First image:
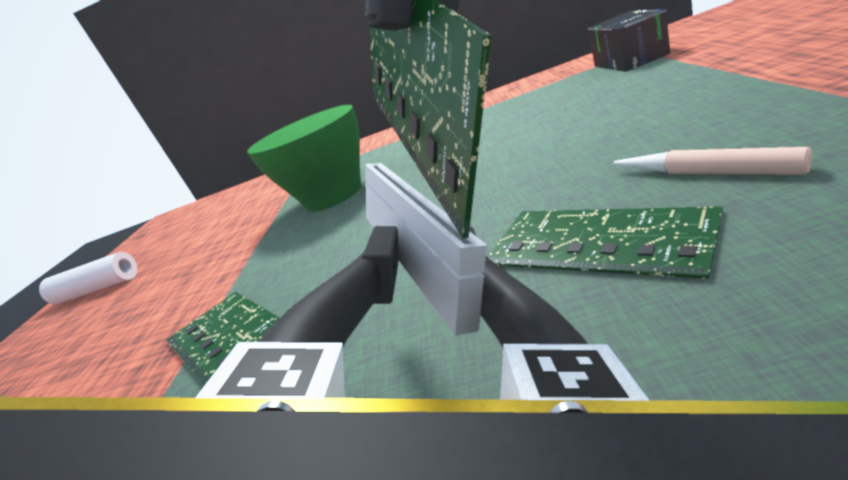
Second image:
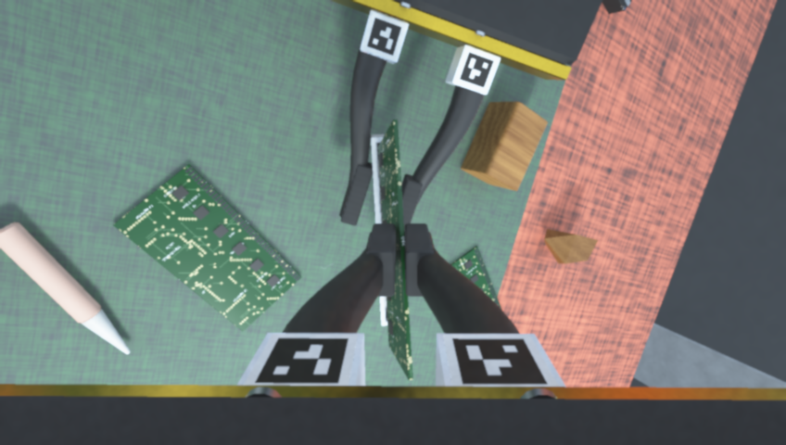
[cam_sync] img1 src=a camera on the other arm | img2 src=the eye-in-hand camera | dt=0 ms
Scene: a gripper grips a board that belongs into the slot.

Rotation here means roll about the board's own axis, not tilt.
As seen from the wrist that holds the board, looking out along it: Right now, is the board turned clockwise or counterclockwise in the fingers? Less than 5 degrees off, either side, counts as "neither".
neither
